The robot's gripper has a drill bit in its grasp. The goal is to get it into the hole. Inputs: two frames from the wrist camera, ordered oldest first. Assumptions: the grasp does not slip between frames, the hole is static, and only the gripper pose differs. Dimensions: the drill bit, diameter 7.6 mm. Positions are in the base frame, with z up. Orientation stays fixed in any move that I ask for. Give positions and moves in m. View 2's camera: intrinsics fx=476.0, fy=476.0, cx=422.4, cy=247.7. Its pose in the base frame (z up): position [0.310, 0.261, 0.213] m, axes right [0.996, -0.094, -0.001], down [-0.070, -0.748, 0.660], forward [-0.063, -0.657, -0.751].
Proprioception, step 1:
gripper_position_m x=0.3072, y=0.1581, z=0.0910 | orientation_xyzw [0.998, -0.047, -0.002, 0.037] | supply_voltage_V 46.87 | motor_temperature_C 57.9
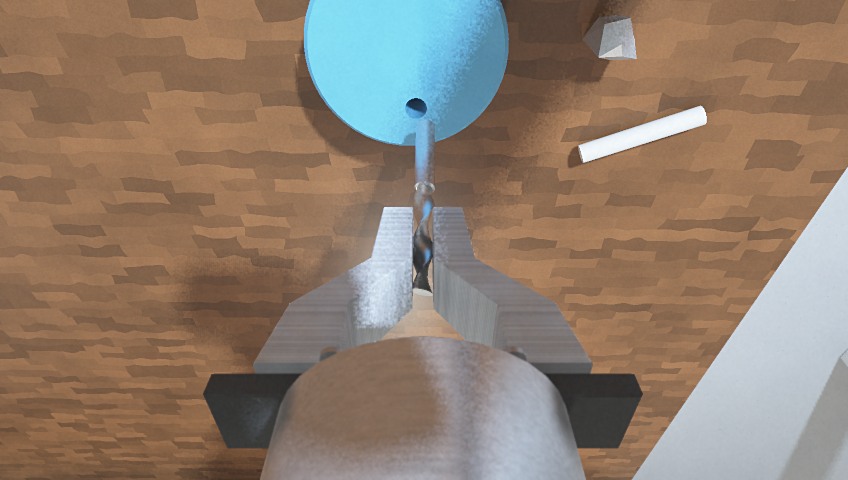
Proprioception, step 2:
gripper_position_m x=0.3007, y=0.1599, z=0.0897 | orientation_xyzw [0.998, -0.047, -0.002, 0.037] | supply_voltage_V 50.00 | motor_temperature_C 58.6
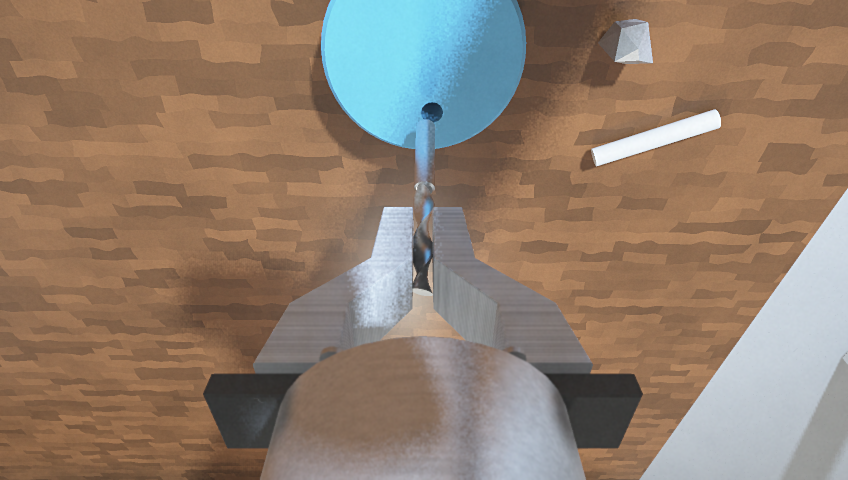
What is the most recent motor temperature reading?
58.6 C
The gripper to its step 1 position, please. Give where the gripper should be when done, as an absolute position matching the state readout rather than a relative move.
x=0.3072, y=0.1581, z=0.0910
